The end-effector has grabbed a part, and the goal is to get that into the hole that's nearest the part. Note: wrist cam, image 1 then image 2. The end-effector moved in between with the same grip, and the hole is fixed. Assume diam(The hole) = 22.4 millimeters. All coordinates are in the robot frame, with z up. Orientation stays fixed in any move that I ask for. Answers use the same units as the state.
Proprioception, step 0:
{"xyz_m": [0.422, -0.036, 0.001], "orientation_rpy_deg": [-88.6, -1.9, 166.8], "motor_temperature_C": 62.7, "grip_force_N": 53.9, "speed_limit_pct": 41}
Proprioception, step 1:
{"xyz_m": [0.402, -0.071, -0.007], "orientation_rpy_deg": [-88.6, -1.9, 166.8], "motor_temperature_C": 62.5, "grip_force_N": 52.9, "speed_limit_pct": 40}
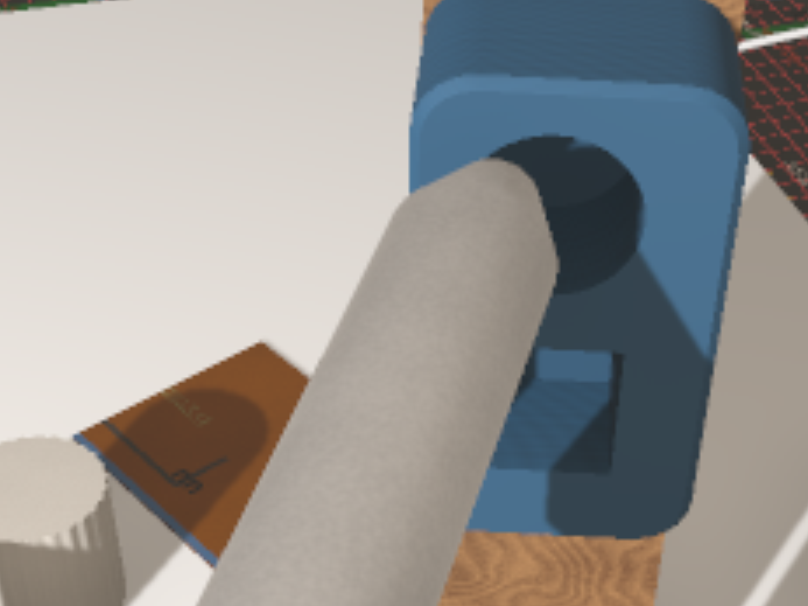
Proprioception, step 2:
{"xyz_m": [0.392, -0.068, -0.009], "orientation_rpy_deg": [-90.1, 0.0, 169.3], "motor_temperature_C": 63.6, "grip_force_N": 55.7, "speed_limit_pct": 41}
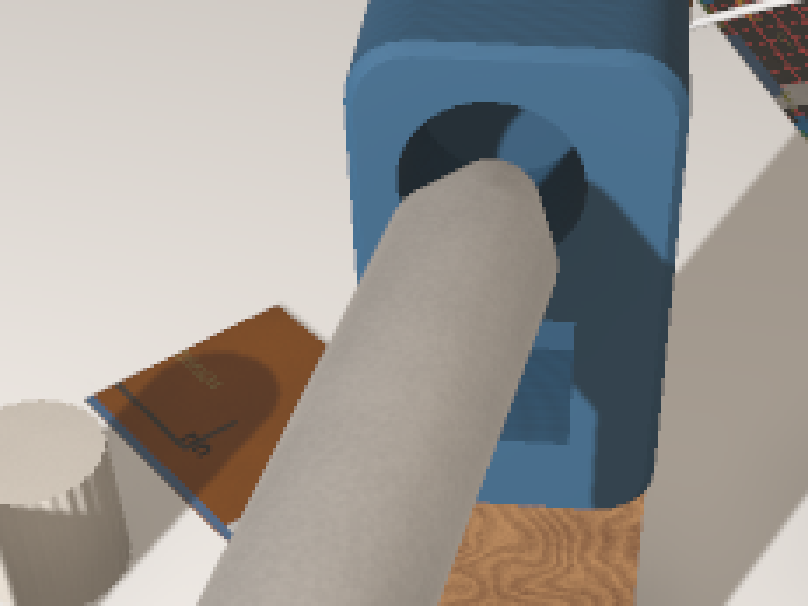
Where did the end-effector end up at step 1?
[0.402, -0.071, -0.007]
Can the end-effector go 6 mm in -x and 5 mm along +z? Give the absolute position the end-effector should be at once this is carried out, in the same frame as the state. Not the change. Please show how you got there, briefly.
Now at [0.392, -0.068, -0.009]
Move by [-0.006, 0.000, 0.005]
x: 0.392 - 0.006 = 0.386
y: -0.068 + 0.000 = -0.068
z: -0.009 + 0.005 = -0.004
So: [0.386, -0.068, -0.004]
